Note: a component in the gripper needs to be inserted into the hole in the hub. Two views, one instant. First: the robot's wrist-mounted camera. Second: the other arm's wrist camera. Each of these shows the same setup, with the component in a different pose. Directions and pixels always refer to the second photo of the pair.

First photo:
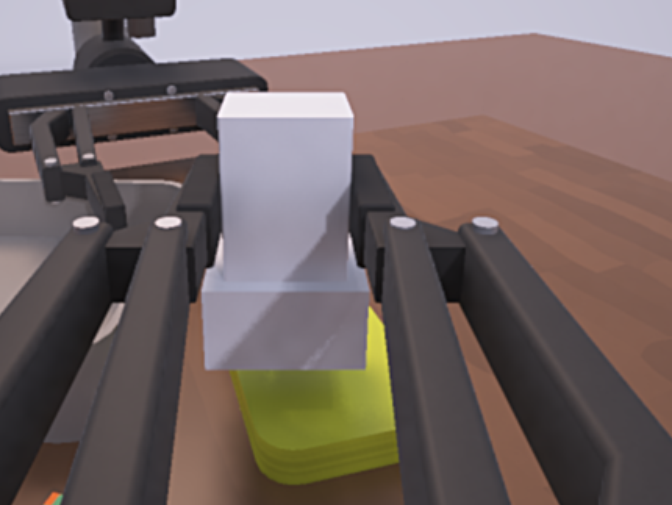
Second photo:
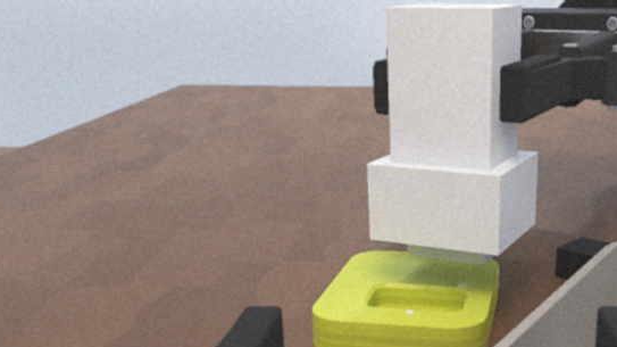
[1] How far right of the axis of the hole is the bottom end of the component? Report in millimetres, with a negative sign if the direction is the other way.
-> +10.9
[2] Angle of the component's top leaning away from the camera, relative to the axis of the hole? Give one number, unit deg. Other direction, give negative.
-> -1
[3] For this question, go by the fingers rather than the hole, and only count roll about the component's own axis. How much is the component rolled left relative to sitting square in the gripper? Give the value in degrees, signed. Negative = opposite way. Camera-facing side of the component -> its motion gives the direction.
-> 0
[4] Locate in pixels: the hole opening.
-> (417,296)
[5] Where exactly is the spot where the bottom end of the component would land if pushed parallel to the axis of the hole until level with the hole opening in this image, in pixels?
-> (454,280)

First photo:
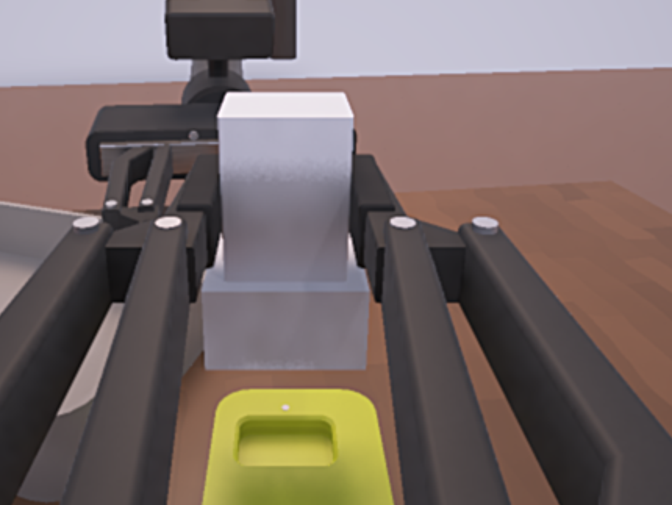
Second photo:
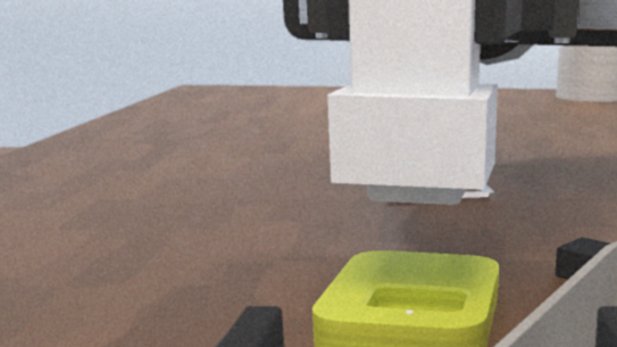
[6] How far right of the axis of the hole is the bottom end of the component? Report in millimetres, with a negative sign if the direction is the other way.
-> 0.0
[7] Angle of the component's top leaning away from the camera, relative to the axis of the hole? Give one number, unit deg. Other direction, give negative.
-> 0
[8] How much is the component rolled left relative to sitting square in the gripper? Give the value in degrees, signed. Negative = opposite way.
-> 0
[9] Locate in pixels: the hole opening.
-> (417,296)
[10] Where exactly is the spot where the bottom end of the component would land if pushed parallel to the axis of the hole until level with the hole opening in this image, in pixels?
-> (417,296)

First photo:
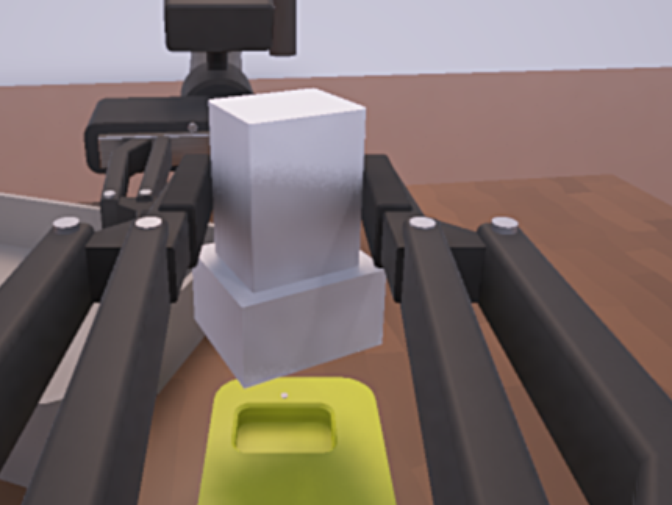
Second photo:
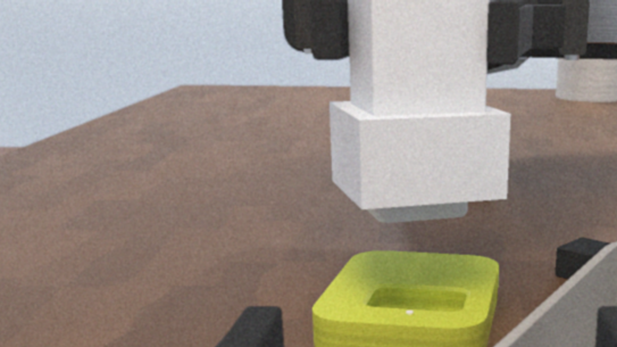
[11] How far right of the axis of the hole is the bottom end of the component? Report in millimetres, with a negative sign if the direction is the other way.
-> -0.4
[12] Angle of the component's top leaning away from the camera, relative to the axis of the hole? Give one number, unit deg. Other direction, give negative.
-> 0
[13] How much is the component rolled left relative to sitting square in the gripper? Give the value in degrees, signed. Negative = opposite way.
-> -27
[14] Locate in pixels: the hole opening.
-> (417,296)
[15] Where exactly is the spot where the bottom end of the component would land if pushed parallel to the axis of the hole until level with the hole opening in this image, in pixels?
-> (416,296)

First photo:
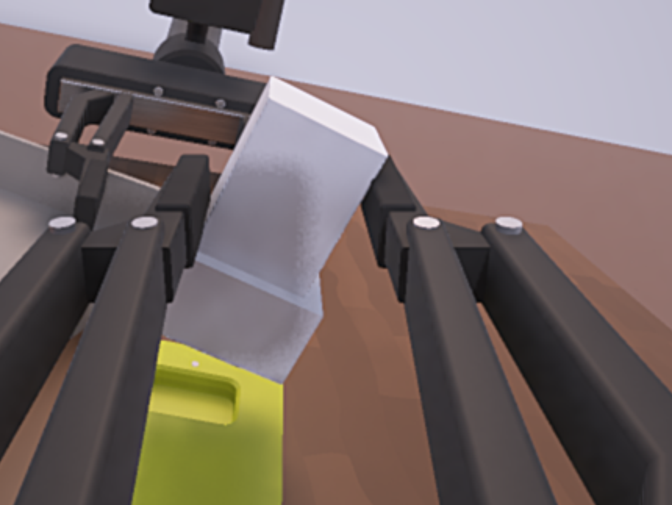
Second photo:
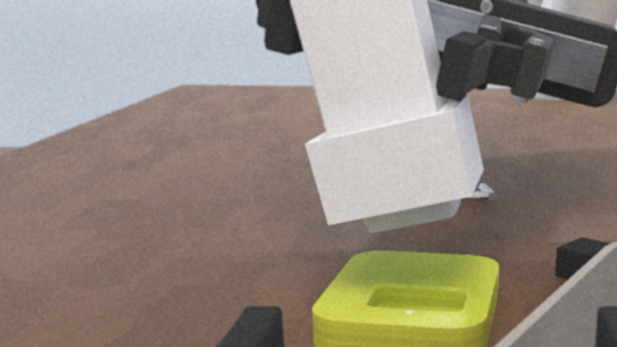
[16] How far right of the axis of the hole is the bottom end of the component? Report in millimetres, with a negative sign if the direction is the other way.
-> -0.7
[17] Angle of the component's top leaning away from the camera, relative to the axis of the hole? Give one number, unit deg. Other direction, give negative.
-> +2
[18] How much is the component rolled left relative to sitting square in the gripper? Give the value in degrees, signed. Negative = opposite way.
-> 0
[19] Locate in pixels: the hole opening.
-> (417,296)
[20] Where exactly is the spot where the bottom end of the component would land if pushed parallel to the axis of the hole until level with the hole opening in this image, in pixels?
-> (415,292)
